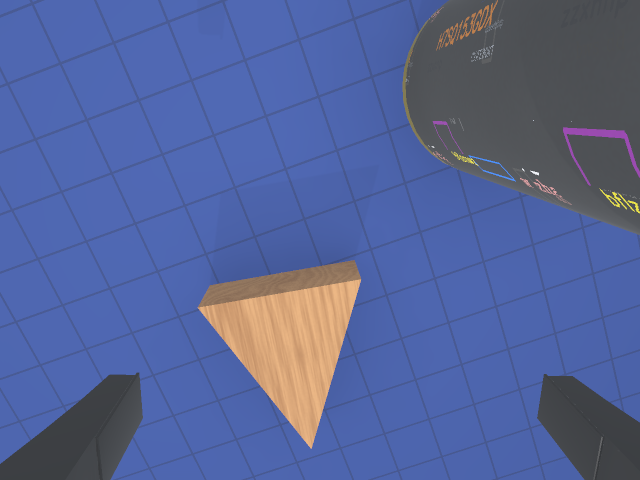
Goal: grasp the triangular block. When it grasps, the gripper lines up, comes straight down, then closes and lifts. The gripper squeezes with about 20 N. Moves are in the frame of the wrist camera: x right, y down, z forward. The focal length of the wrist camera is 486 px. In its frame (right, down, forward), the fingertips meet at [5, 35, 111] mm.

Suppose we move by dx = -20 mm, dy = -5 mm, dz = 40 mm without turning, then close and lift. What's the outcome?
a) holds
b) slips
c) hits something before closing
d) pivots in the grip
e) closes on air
a

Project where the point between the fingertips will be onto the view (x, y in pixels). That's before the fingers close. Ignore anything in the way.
[272, 337]

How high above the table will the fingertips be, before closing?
10 mm

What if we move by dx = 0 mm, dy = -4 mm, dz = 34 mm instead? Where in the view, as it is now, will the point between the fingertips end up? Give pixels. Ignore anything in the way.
[338, 345]

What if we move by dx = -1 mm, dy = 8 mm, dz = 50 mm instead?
[332, 370]

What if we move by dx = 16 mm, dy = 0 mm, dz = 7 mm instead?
[407, 386]

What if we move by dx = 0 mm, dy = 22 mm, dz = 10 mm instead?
[341, 472]

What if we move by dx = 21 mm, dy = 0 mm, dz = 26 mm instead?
[411, 365]

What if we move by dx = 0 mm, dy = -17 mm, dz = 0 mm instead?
[343, 322]

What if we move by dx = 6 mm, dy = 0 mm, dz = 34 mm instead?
[358, 359]
